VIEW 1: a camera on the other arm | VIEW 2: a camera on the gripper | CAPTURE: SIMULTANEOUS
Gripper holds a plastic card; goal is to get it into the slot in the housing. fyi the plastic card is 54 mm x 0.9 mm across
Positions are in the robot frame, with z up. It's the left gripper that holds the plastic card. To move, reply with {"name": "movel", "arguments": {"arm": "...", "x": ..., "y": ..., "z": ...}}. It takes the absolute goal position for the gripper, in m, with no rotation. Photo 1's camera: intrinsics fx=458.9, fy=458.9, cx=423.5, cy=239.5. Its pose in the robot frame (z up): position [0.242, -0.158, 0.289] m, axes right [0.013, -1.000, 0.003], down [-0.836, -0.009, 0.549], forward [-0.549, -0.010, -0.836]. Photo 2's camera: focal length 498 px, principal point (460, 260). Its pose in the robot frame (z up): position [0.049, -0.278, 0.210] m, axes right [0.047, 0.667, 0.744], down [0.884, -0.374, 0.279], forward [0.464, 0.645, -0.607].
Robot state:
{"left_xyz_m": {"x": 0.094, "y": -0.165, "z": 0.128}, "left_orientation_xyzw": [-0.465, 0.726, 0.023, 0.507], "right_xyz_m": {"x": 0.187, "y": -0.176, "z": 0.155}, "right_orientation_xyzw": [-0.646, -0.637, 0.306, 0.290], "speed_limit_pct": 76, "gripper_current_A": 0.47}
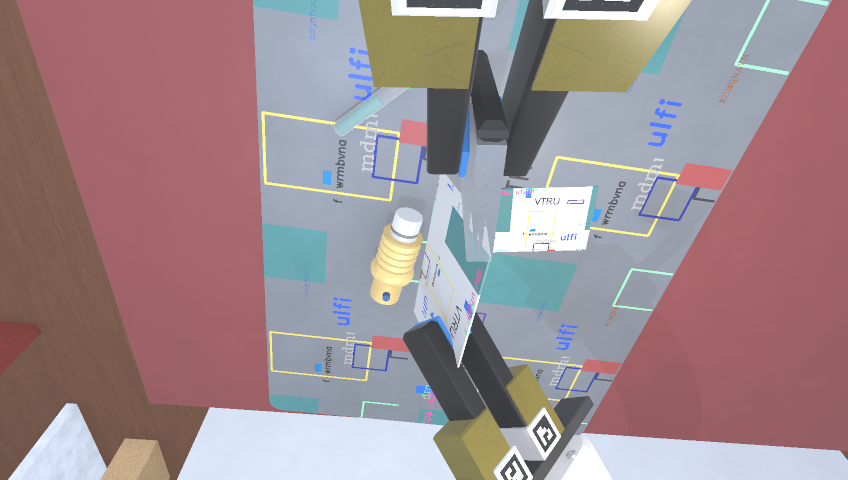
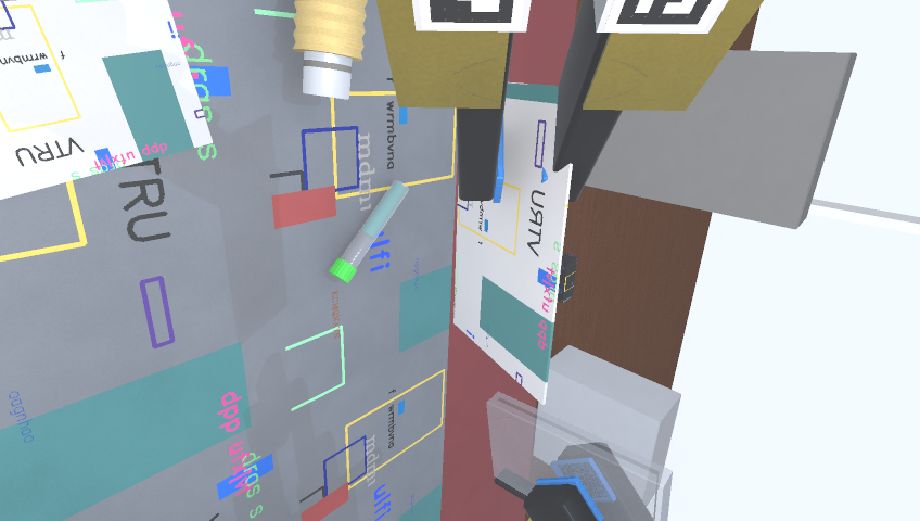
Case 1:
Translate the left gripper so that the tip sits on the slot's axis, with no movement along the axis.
{"name": "movel", "arguments": {"arm": "left", "x": 0.092, "y": -0.164, "z": 0.156}}

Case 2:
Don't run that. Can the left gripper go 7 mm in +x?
{"name": "movel", "arguments": {"arm": "left", "x": 0.101, "y": -0.165, "z": 0.128}}
